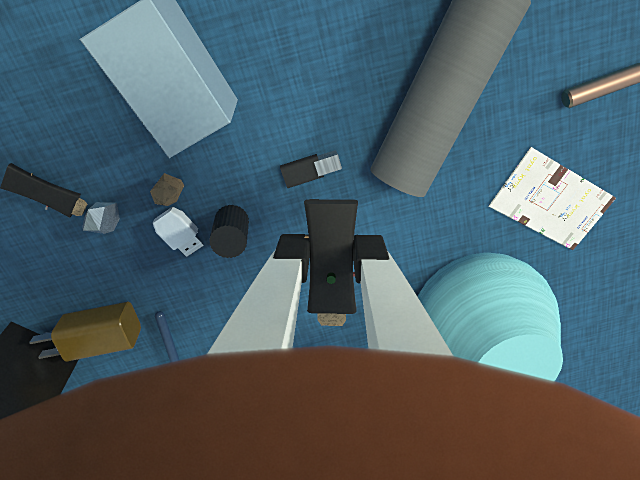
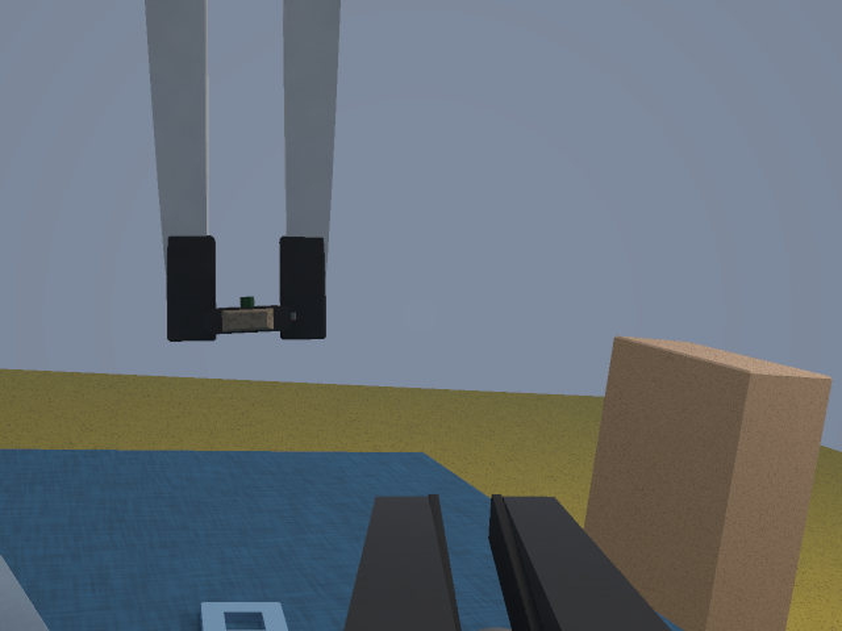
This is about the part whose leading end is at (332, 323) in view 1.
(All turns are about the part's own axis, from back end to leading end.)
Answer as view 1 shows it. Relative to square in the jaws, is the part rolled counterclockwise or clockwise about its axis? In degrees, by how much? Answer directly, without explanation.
Clockwise, 2°
